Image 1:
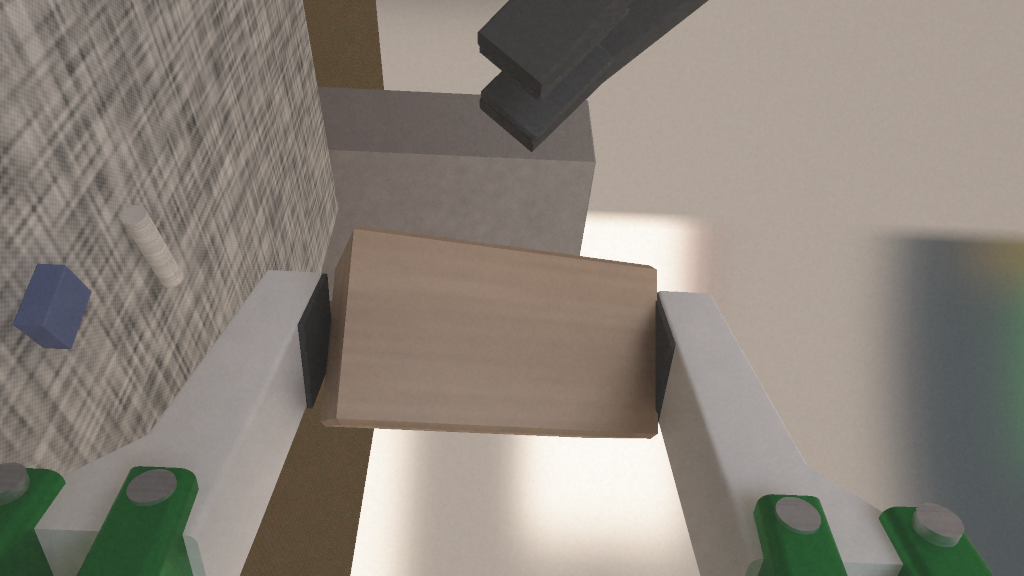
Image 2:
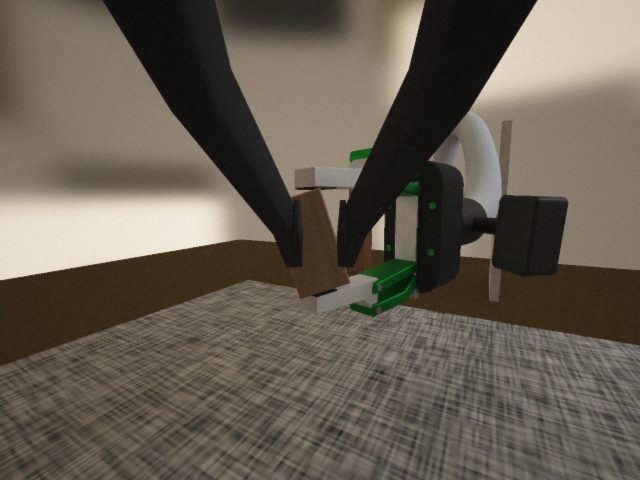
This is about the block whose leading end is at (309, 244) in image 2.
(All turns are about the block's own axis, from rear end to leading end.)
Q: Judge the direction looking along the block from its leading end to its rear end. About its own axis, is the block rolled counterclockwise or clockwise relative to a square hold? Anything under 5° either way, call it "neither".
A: Counterclockwise
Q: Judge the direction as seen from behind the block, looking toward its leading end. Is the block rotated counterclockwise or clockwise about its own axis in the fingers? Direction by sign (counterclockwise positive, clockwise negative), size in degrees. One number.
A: -17
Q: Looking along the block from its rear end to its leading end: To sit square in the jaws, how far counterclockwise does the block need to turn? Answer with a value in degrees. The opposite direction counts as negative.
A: +17
